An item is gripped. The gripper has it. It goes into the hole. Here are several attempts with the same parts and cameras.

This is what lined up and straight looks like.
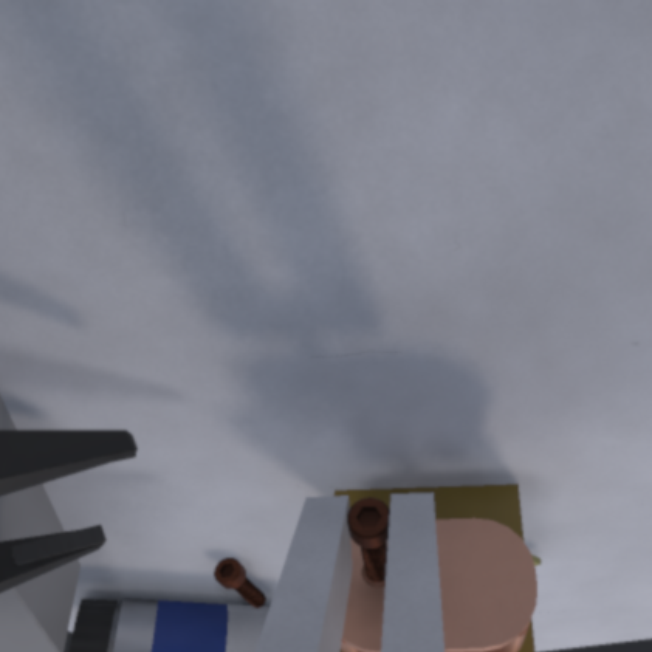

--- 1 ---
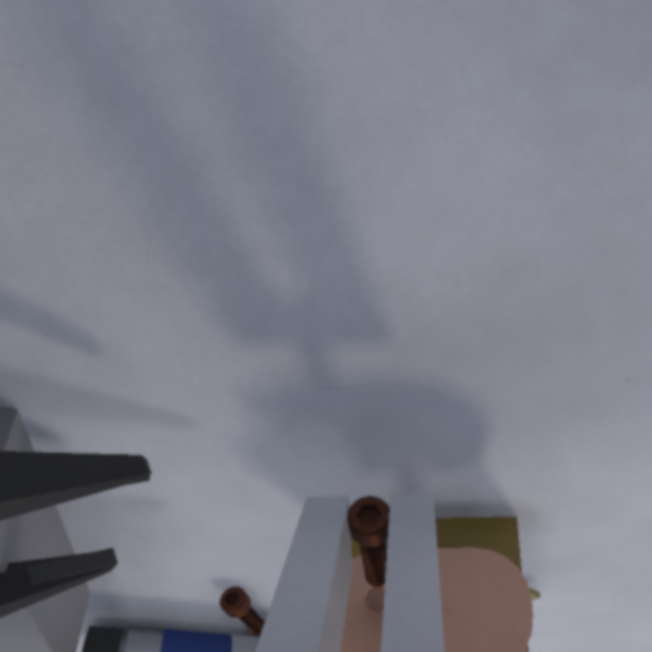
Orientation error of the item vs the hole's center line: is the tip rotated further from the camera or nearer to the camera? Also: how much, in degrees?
0.0 degrees
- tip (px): (377, 575)
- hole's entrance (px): (378, 597)
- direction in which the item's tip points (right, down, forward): [0.00, 0.58, 0.81]

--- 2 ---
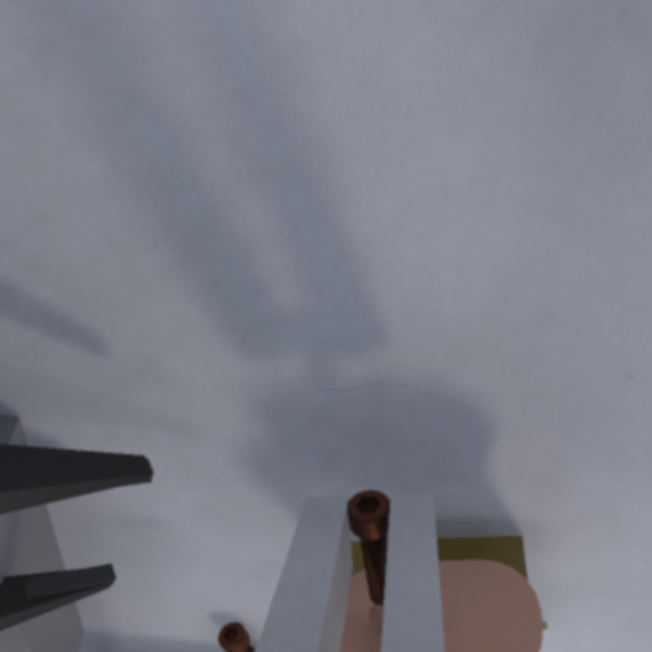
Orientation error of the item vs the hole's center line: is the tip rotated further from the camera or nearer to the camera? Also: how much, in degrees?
nearer, 7.8 degrees
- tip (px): (382, 595)
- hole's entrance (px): (383, 610)
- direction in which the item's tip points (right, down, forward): [0.05, 0.75, 0.66]

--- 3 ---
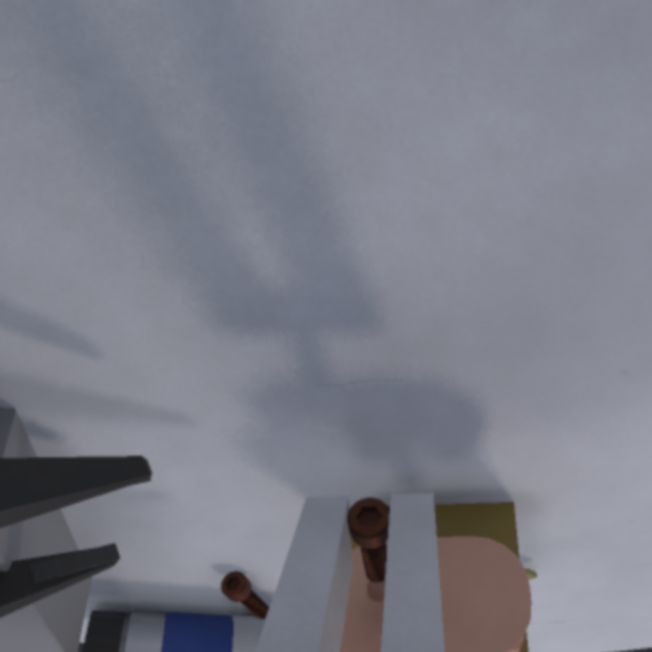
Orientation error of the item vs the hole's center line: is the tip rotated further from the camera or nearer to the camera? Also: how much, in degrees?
0.0 degrees
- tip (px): (377, 571)
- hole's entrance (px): (379, 587)
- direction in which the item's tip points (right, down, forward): [0.00, 0.55, 0.84]

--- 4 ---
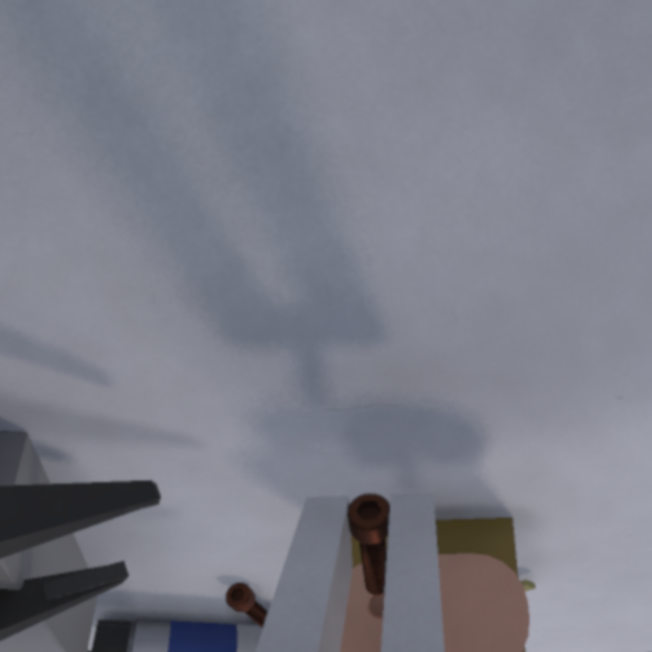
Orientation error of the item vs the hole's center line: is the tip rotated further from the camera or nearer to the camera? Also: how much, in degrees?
nearer, 8.5 degrees
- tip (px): (377, 584)
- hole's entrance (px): (381, 603)
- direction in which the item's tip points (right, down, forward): [0.00, 0.66, 0.75]

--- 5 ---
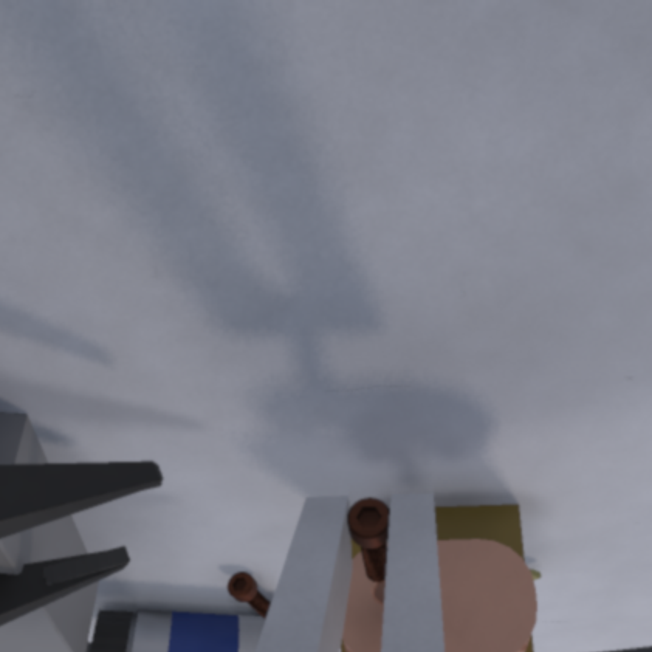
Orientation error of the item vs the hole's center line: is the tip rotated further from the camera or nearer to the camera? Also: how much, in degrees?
0.0 degrees
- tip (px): (377, 571)
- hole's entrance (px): (386, 589)
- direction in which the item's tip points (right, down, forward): [0.00, 0.54, 0.84]

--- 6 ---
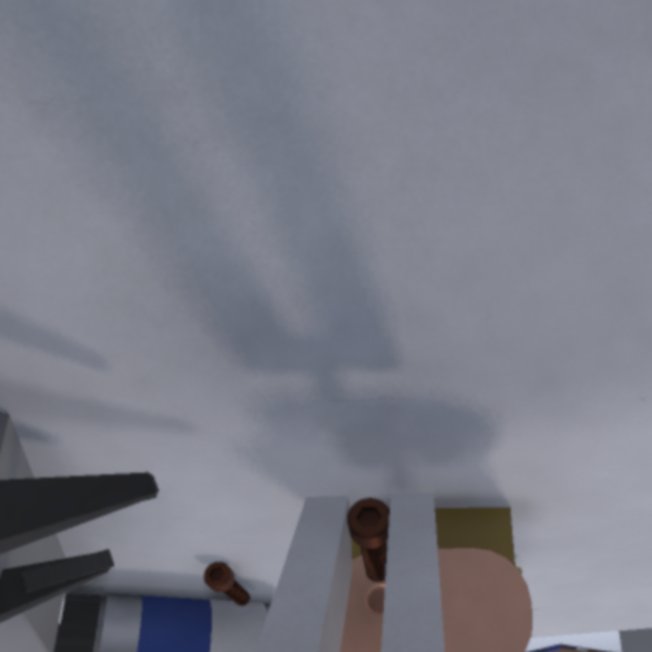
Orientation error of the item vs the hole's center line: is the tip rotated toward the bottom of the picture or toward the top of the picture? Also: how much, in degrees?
down, 3.3 degrees
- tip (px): (377, 571)
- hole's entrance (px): (380, 599)
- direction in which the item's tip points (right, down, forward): [0.00, 0.54, 0.84]

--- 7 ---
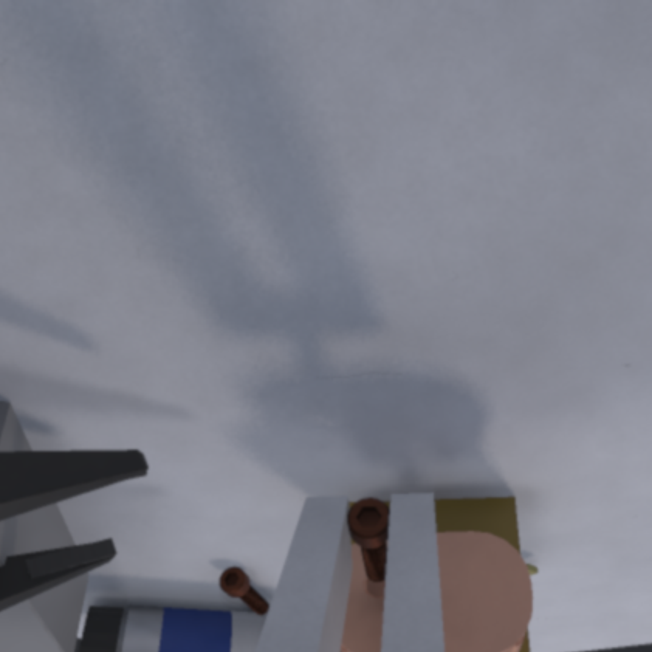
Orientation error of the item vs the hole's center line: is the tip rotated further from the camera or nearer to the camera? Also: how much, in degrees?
nearer, 0.1 degrees
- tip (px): (377, 571)
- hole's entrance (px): (379, 582)
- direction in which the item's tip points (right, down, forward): [0.00, 0.54, 0.84]
